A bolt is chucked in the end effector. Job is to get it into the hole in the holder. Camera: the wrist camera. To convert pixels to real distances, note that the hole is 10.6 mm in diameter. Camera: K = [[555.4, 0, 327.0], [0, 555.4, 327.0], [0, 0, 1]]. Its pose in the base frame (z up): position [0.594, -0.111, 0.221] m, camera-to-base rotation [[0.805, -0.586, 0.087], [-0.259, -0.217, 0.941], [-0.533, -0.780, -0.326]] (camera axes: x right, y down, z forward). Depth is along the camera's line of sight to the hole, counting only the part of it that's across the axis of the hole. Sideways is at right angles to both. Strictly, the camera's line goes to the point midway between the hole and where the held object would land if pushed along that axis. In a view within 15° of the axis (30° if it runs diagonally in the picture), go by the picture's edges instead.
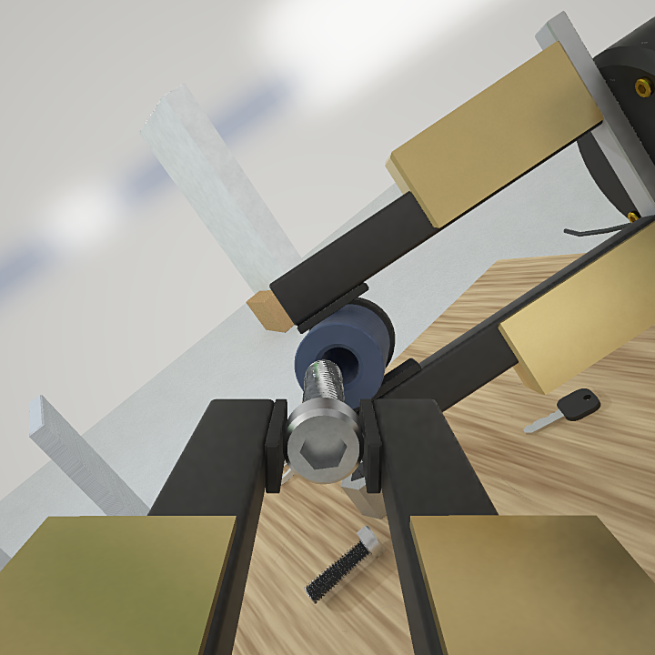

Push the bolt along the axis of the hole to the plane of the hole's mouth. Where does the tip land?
(324, 374)
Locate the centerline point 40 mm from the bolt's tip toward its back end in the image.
(323, 441)
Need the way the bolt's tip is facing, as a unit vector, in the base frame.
[0.21, 0.97, -0.14]
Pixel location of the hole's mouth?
(338, 367)
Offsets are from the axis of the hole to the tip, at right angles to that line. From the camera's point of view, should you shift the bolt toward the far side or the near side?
The near side
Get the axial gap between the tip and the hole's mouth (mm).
2 mm
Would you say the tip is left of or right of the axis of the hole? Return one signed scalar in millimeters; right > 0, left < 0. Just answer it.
-2
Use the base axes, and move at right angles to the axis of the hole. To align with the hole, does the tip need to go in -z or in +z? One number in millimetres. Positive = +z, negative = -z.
0
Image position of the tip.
(323, 376)
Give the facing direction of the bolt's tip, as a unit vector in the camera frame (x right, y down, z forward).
[-0.01, -0.23, 0.97]
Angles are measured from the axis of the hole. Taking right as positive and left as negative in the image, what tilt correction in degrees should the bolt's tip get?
9°
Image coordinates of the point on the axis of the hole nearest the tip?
(337, 370)
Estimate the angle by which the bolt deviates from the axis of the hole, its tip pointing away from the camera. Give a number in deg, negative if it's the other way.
4
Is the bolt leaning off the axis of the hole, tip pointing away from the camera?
Yes
